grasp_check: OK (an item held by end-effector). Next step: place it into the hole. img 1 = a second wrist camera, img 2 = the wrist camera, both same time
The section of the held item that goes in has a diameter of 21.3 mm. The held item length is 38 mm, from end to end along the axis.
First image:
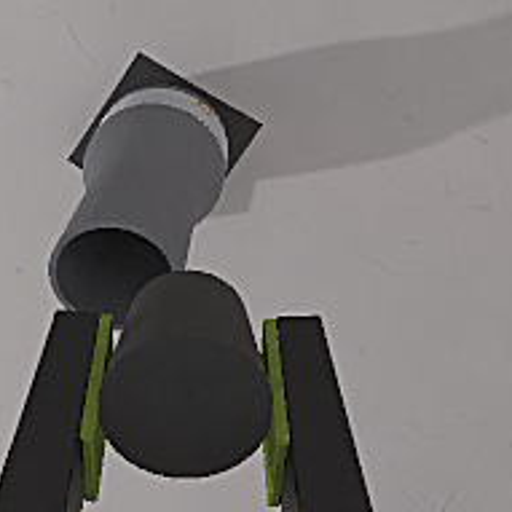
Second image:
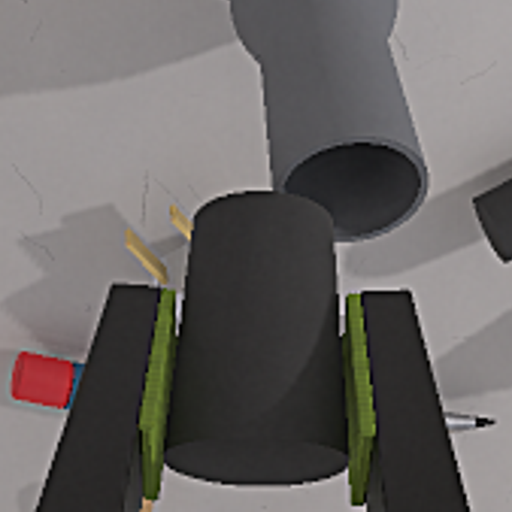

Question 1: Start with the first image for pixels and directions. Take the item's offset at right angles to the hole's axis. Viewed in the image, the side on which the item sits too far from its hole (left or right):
Right
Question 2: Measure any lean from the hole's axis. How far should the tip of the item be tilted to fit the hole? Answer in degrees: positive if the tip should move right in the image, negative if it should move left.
+2°
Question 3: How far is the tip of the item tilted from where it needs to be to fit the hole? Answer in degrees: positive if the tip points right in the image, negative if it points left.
-2°
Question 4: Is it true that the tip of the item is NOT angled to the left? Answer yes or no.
no
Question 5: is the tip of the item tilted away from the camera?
yes
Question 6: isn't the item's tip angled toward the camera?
no
